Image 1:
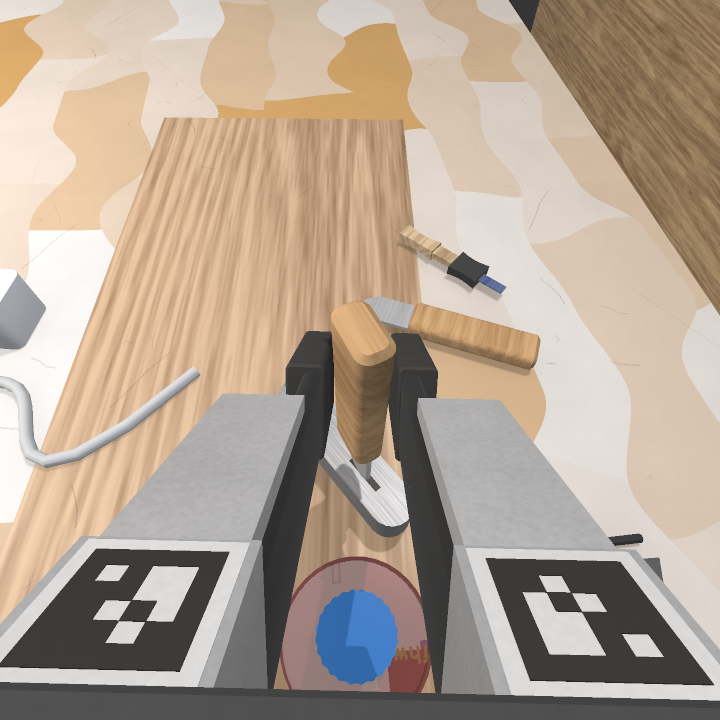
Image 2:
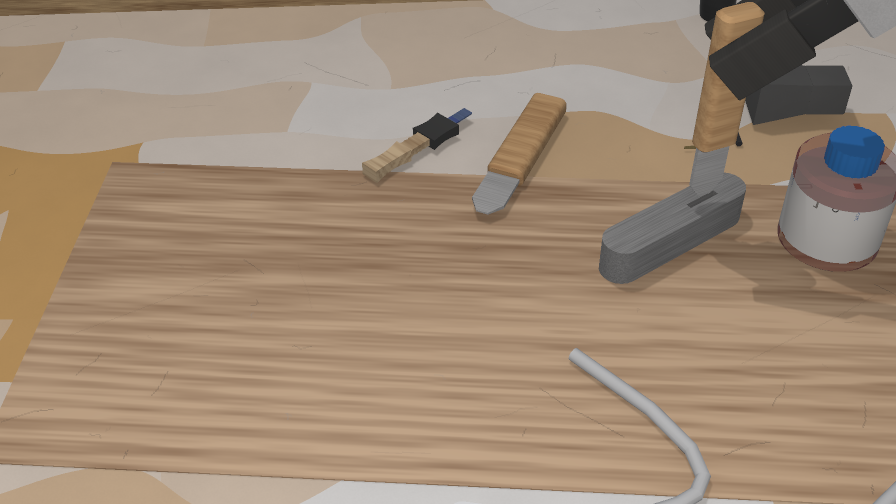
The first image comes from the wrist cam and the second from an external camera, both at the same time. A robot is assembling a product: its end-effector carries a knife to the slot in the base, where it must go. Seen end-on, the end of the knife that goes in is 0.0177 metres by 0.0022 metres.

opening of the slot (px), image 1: [364, 473]
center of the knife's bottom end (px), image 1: [357, 467]
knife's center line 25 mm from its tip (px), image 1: [358, 445]
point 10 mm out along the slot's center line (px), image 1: [365, 465]
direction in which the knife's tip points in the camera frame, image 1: [-0.02, 0.54, 0.84]
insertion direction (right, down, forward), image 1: [-0.02, 0.54, 0.84]
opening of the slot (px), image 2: [702, 199]
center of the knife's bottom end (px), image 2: [703, 194]
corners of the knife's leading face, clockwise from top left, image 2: [697, 195], [708, 191], [709, 193], [698, 196]
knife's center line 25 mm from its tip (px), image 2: [711, 154]
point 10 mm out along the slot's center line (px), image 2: [705, 183]
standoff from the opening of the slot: 6.0 mm
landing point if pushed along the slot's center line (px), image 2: [701, 203]
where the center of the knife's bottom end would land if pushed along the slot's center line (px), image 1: [357, 472]

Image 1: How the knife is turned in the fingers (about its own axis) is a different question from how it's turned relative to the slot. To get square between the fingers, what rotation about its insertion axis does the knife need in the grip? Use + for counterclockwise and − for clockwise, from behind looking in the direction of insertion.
-28.3°

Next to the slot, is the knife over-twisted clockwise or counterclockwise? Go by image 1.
clockwise

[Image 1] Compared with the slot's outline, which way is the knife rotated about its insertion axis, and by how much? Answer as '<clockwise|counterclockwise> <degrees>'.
clockwise 12.2

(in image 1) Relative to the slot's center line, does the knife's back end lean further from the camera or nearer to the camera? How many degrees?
0.4° nearer
